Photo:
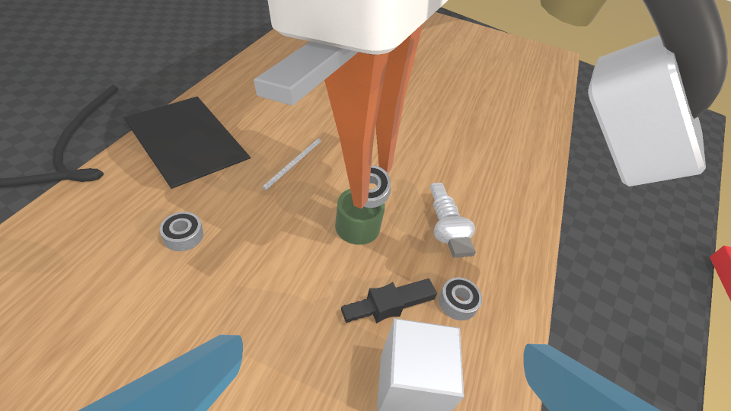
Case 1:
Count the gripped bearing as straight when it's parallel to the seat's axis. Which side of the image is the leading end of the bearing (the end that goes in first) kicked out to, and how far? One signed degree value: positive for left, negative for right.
-7°
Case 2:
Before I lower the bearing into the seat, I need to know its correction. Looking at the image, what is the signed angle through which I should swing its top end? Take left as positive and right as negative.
-7°
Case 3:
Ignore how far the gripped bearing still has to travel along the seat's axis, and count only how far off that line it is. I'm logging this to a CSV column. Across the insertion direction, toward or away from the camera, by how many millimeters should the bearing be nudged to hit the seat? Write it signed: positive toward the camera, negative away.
-2.0
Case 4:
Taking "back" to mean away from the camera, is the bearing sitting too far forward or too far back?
too far forward
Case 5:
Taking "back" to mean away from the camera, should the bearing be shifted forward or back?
back
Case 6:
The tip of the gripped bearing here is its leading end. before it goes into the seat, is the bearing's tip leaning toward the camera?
no
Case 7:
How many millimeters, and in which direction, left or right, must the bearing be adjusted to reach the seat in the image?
4.0 mm, left
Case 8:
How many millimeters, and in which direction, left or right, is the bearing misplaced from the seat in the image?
4.0 mm, right
